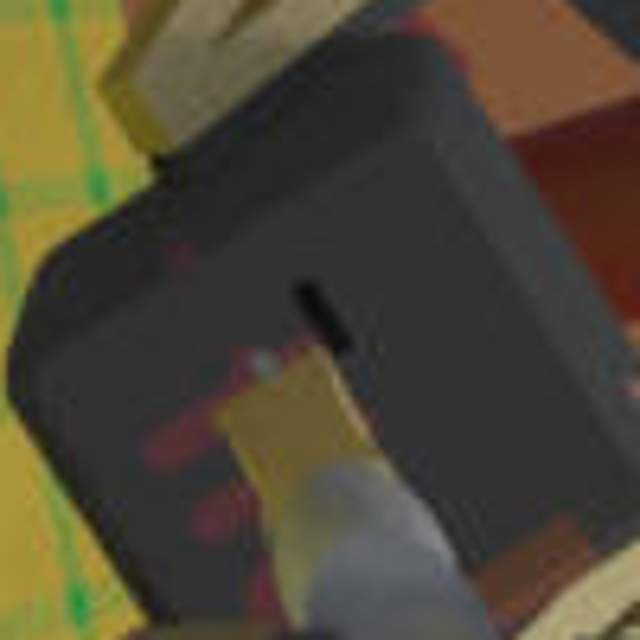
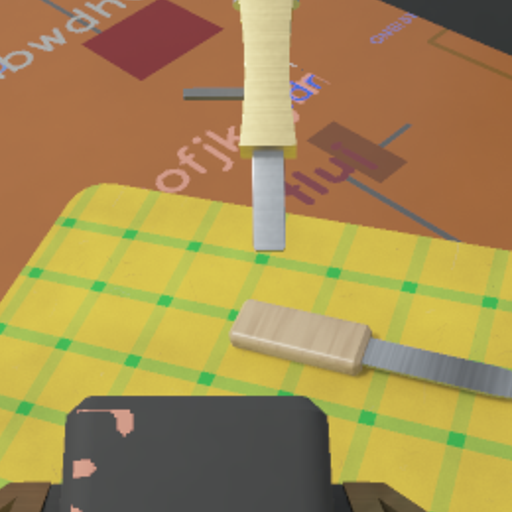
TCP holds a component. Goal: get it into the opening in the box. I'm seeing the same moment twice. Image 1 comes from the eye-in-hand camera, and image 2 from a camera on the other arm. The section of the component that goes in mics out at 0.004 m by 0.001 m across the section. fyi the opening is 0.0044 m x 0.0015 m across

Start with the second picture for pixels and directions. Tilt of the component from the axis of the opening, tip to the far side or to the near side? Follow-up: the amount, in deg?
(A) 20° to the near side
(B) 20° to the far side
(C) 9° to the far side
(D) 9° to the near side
C
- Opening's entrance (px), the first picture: (321, 317)
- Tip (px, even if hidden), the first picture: (277, 389)
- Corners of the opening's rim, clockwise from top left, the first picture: (287, 289), (310, 274), (355, 344), (331, 360)
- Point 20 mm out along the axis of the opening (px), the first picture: (316, 442)
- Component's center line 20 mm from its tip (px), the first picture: (326, 492)
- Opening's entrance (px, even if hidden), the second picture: (249, 417)
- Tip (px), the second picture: (269, 251)
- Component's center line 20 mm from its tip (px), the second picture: (267, 98)
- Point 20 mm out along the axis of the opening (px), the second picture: (244, 249)
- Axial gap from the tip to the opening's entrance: 19.9 mm
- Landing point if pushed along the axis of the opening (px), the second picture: (276, 418)
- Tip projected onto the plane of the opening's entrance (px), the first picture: (286, 270)

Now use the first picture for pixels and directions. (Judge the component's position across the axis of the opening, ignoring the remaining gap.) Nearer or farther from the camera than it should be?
nearer

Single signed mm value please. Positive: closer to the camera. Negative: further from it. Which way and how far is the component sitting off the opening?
2.3
